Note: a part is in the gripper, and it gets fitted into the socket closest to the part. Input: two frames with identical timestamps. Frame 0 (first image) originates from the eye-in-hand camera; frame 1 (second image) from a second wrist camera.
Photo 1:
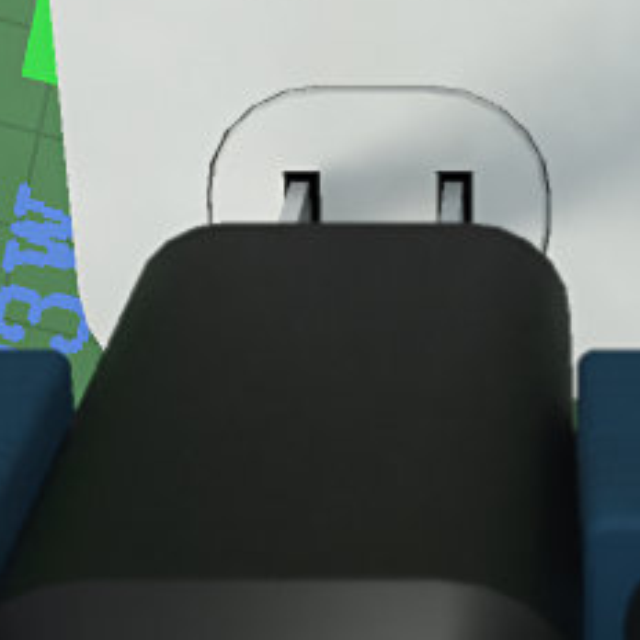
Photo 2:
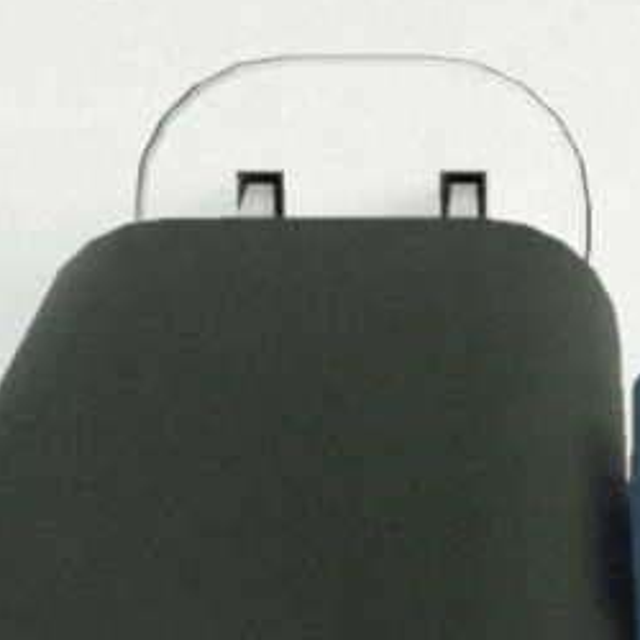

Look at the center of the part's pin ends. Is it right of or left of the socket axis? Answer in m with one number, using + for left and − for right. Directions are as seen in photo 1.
+0.0001

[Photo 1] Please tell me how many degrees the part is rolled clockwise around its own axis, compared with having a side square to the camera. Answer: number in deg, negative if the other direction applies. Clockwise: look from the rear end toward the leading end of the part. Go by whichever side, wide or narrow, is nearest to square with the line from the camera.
-12

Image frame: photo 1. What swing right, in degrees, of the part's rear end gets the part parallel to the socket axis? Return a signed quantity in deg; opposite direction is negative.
0

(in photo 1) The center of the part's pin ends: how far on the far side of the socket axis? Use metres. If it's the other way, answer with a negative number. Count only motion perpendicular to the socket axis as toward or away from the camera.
+0.0001
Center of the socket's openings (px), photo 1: (379, 213)
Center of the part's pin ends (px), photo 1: (378, 214)
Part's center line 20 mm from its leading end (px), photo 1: (352, 341)
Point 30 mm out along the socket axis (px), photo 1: (339, 419)
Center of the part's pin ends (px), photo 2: (364, 228)
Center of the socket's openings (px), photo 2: (363, 228)
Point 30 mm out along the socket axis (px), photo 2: (307, 478)
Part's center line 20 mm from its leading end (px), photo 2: (331, 381)
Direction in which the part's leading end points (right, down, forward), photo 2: [0.00, -0.25, 0.97]
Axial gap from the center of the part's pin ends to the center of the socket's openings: 0.0002 m
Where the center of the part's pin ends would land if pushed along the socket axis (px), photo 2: (364, 227)
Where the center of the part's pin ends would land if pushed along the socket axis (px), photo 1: (378, 213)

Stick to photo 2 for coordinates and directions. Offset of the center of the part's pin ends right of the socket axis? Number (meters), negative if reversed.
+0.0001
